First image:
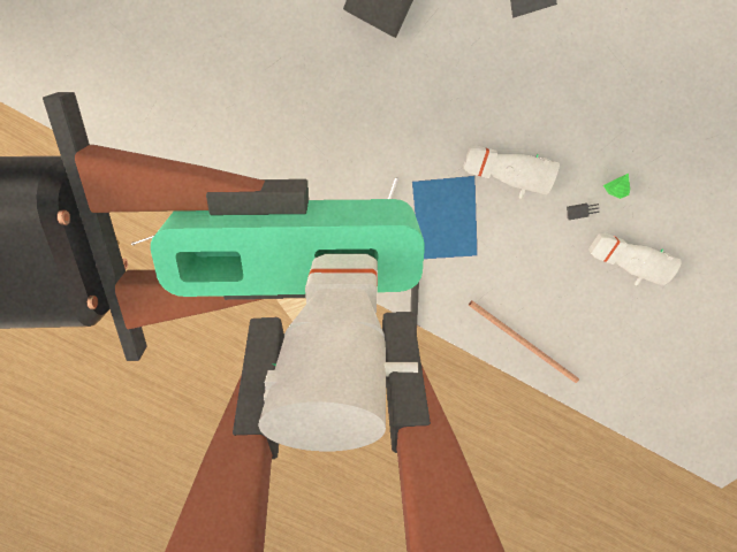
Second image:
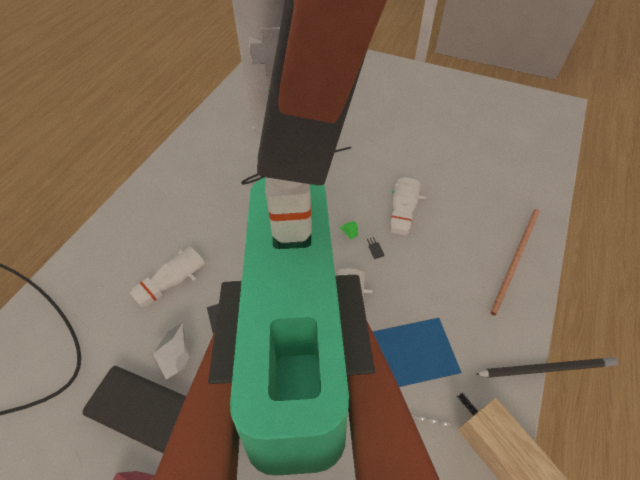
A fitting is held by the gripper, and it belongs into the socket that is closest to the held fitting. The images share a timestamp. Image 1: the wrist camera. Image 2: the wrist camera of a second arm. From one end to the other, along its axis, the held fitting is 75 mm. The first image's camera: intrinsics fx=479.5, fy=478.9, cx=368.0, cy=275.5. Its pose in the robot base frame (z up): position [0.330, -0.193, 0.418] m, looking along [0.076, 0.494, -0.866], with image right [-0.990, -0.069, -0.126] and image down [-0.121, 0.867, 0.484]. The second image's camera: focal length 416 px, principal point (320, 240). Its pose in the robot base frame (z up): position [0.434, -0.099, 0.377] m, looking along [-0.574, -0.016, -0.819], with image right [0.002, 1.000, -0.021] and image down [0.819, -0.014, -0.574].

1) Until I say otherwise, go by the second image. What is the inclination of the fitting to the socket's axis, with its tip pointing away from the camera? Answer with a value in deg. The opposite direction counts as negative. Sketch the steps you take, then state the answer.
If it were straight, the fitting would be seen about 48° from end-on
It's seen about 43° from end-on
Its back end leans 48 - 43 = 5° towards the camera, so its tip points away from the camera
Final answer: 5

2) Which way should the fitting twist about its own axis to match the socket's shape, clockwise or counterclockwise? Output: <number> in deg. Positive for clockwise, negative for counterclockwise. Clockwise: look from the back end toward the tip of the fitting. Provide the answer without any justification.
1

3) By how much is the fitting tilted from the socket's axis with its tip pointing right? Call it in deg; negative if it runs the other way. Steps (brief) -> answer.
Tip at (291, 222)
50 mm back along its center line: (278, 78)
If it were straight, that would be at (278, 70)
The difference has a component of 1.2 px left
At about 4.17 px/mm, that's 1.2 / 4.17 = 0.3 mm
Its back end leans asin(0.3 / 50) = 0° that way
Final answer: 0
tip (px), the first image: (346, 265)
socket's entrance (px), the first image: (346, 264)
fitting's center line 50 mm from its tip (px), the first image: (332, 356)
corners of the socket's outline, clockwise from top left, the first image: (314, 249), (378, 248), (377, 278), (315, 279)
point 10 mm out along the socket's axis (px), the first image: (346, 278)
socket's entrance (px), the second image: (291, 224)
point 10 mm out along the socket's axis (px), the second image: (289, 200)
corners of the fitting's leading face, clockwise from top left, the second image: (277, 204), (304, 203), (307, 240), (278, 243)
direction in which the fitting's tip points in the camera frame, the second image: [0.01, 0.65, 0.76]
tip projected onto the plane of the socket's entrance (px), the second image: (291, 224)
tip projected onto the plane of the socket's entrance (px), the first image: (346, 264)
